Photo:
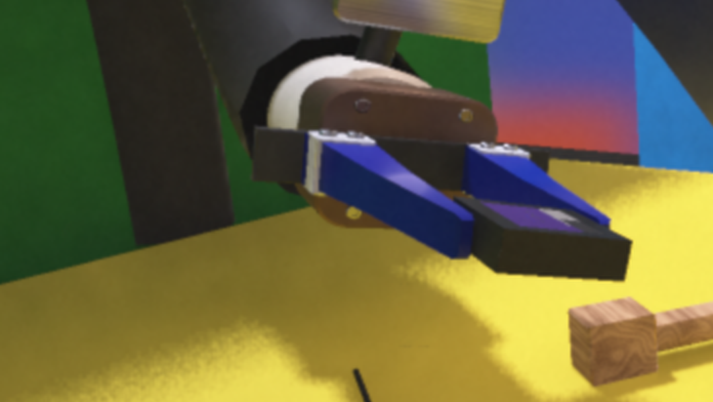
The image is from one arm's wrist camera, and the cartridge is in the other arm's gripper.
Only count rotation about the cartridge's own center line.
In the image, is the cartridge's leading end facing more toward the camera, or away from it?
Toward
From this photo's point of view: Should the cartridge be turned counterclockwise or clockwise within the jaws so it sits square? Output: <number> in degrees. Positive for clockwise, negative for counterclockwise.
-4.3
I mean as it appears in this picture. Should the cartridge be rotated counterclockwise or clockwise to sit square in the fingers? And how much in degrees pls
Counterclockwise, 4.3°
